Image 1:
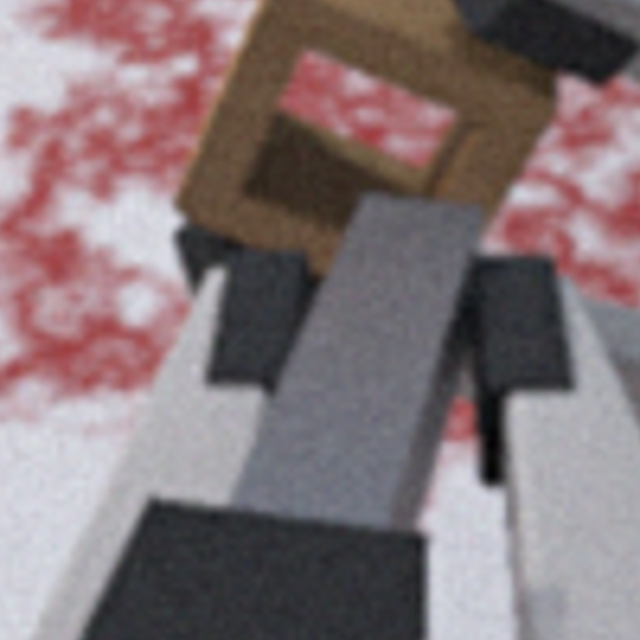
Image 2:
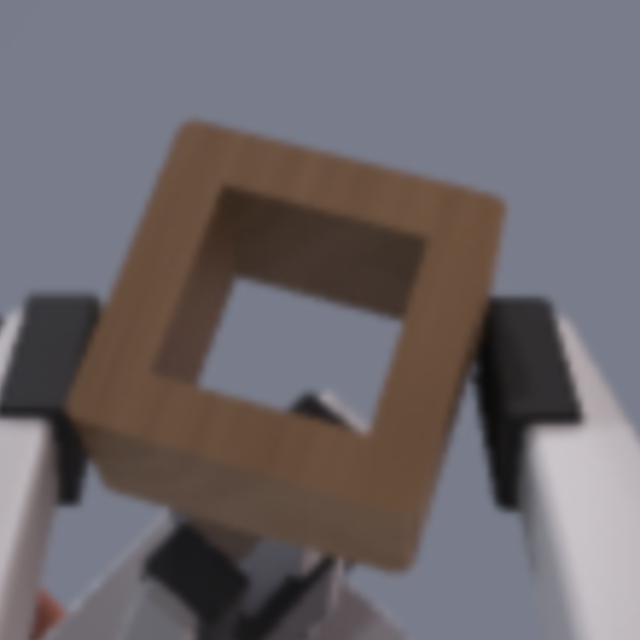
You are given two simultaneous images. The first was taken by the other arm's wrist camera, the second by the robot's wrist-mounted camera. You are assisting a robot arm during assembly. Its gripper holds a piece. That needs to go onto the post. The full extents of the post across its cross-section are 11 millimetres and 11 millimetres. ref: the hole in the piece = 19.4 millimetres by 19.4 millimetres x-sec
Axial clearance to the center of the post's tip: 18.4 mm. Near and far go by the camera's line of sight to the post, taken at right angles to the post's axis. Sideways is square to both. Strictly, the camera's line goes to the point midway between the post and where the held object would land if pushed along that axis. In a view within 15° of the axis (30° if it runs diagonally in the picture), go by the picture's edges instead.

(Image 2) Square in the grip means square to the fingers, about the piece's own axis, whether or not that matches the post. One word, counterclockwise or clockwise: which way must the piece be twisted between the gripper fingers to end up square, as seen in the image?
counterclockwise

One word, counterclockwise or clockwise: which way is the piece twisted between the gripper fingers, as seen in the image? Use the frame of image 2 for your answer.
clockwise

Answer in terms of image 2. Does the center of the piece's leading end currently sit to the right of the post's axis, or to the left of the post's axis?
right

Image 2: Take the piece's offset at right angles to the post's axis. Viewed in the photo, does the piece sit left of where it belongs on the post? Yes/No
No

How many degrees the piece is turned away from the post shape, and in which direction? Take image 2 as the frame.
24° counterclockwise

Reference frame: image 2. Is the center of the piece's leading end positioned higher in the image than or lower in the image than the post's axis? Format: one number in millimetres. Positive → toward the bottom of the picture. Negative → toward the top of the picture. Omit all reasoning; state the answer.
-7

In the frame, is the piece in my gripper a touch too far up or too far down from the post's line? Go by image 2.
up

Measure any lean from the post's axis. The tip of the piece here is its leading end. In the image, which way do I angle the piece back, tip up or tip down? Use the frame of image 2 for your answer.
Tip up

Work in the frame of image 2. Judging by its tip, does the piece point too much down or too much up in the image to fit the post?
down

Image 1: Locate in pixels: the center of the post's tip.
(422, 253)

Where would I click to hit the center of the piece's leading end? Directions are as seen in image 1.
(357, 161)

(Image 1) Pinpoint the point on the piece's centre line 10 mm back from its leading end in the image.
(369, 110)

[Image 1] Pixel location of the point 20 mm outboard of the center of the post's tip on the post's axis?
(455, 159)

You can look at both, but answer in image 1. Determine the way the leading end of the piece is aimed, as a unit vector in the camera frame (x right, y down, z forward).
[-0.09, 0.59, -0.80]

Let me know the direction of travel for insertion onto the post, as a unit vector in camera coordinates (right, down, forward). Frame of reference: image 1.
[-0.16, 0.48, -0.86]

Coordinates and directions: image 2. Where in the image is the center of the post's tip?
(234, 495)

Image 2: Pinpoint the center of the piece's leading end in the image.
(299, 387)

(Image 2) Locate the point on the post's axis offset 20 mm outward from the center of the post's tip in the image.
(227, 454)

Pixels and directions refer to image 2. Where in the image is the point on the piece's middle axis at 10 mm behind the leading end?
(295, 345)

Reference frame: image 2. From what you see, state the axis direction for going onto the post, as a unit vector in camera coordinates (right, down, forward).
[-0.04, 0.32, 0.95]

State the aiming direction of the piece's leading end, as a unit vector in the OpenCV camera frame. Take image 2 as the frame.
[0.01, 0.45, 0.89]

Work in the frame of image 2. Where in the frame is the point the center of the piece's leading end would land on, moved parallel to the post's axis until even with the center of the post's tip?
(298, 431)

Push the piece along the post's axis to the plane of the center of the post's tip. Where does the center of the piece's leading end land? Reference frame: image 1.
(316, 247)

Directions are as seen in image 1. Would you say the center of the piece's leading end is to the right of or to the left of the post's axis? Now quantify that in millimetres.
9 mm left

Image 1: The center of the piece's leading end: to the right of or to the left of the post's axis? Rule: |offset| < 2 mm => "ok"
left
